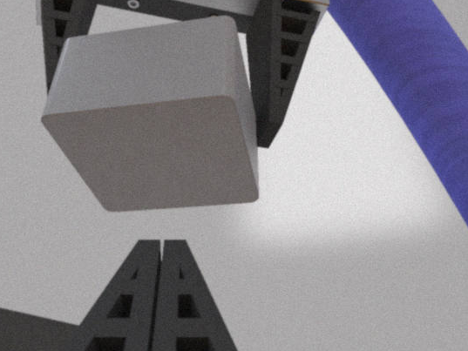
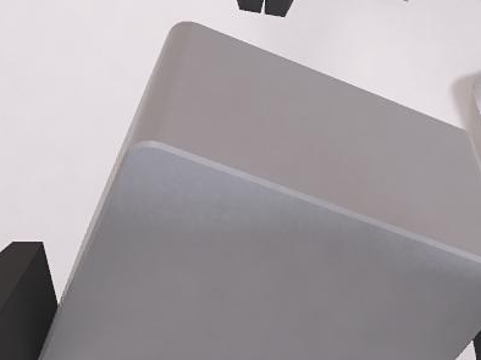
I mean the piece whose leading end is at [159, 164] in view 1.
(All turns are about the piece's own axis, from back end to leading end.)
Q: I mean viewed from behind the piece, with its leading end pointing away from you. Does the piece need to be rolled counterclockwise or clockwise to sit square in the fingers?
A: counterclockwise

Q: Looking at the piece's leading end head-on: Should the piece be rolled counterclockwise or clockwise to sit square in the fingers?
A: clockwise

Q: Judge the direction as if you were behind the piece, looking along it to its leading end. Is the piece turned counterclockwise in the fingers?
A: no
